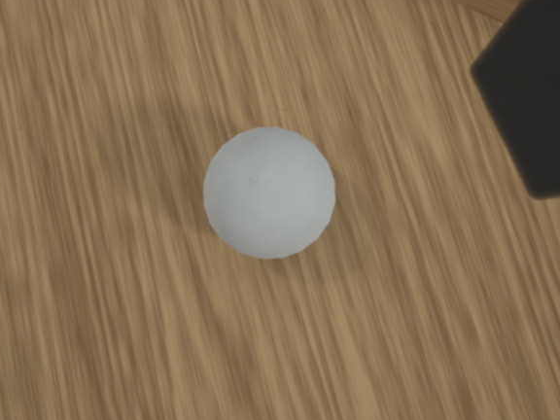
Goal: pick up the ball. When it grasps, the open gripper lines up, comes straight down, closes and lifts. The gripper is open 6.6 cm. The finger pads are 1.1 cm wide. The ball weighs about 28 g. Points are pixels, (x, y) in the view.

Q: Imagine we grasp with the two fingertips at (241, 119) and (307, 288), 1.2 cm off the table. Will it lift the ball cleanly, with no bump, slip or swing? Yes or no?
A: Yes
